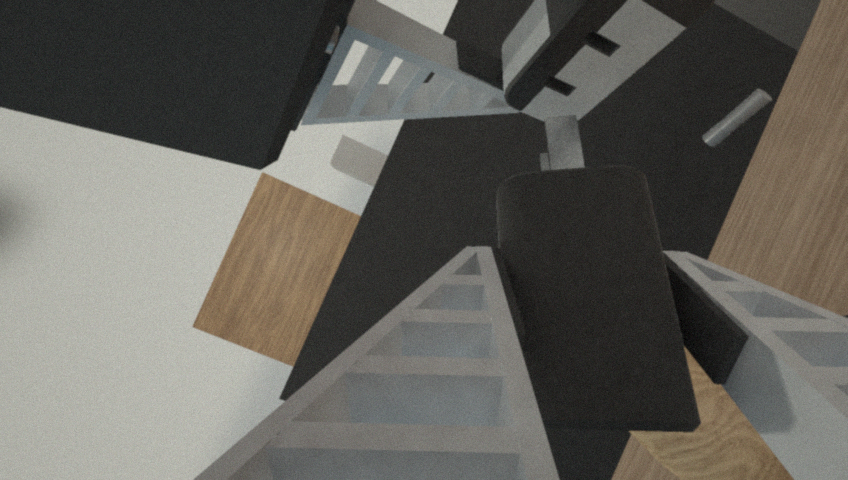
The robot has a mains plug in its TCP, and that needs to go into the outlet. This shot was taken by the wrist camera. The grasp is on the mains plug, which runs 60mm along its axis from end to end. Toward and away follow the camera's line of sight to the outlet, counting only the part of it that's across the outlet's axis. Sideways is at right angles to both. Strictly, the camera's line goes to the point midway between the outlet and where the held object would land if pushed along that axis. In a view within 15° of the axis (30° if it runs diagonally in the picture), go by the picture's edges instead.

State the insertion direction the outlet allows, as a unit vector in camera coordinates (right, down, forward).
[0.05, -0.89, 0.45]

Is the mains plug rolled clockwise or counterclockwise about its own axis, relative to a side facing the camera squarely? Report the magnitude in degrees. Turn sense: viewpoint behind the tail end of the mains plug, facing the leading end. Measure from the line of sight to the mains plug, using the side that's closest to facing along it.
clockwise, 11°

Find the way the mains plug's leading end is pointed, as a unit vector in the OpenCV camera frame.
[0.02, -0.92, 0.40]

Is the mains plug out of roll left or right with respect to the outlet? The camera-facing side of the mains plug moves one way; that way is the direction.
left

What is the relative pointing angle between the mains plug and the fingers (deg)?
39°

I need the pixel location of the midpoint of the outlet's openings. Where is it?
[579, 66]

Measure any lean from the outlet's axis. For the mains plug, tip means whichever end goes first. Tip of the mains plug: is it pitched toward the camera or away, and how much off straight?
Toward, 4°

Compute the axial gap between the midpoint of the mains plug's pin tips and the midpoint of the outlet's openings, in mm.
14 mm

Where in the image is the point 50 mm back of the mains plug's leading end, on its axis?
[586, 368]

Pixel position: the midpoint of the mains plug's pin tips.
[556, 136]

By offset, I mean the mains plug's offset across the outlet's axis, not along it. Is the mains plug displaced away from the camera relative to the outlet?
Yes

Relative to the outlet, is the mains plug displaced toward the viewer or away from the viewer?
Away from the viewer

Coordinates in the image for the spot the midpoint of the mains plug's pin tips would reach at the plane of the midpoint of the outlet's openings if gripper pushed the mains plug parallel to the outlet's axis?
[550, 92]

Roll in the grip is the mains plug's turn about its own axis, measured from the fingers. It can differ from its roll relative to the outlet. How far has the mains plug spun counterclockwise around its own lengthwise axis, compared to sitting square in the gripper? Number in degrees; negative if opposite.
10
